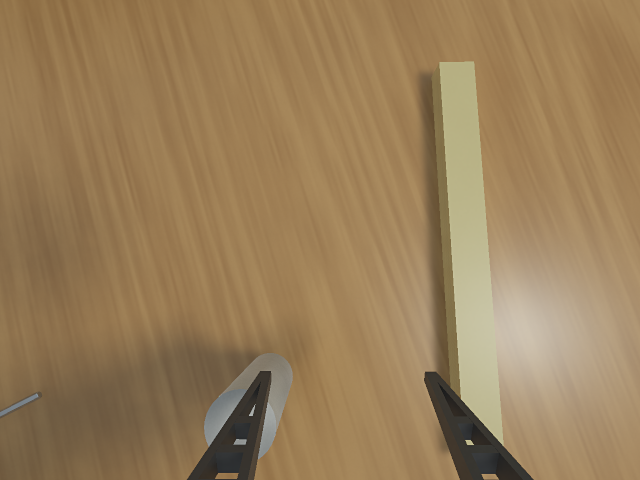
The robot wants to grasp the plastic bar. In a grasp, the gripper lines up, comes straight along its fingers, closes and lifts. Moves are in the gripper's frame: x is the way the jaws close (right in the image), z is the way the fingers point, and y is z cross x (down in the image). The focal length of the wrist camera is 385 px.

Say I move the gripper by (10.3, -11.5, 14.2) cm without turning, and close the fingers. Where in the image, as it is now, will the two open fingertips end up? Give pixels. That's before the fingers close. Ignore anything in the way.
(455, 78) and (545, 78)

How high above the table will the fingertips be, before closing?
0.7 cm

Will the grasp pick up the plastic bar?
No
